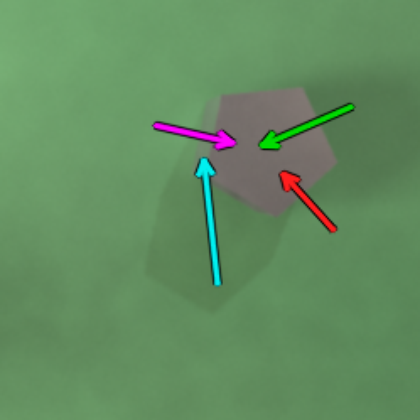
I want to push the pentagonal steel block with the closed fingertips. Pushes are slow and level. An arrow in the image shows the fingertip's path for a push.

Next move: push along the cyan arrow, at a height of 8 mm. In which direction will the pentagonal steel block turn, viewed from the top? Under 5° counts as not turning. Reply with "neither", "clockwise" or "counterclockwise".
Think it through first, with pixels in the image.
The push goes from (217, 283) to (204, 160).
In the image, it goes mostly up.
The center of mass is at (258, 147).
The push's line passes left of the center of mass.
Pushing up, left of the center of mass, turns it clockwise.
Answer: clockwise
